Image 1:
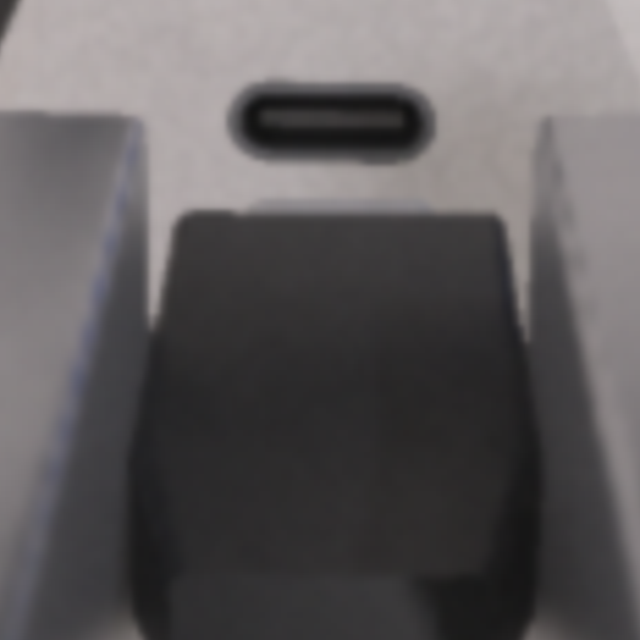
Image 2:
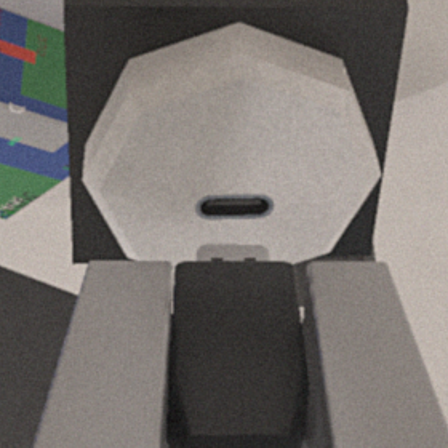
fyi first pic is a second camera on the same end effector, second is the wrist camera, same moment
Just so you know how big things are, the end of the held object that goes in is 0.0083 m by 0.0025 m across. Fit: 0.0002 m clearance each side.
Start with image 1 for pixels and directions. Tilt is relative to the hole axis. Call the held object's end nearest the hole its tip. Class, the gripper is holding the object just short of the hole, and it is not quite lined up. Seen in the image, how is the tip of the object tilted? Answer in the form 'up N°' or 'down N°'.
up 10.1°
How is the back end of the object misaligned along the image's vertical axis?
Tilted down
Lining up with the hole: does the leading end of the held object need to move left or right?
Left
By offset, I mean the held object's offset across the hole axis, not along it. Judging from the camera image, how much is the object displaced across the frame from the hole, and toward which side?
1 mm toward the right
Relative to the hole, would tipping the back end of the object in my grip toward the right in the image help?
No
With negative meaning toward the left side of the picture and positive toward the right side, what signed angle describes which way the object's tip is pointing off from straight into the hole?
-2.8°
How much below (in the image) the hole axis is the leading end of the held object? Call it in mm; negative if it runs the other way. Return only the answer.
2
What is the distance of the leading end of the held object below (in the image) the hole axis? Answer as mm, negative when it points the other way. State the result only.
2
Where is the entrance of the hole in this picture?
(331, 122)
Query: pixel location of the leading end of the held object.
(339, 221)
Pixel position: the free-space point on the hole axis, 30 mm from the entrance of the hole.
(278, 319)
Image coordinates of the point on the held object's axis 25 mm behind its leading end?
(334, 546)
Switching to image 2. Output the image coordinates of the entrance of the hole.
(234, 206)
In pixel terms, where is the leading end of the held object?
(232, 252)
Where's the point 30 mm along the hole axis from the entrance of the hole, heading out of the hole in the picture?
(253, 416)
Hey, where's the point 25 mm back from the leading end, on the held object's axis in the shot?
(237, 412)
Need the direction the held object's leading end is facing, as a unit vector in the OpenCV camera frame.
[-0.08, -0.34, 0.94]
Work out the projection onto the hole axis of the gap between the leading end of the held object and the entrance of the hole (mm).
10 mm
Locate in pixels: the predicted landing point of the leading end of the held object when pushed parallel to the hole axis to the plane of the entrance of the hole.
(227, 193)
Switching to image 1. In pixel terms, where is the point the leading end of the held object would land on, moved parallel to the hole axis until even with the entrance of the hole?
(351, 166)
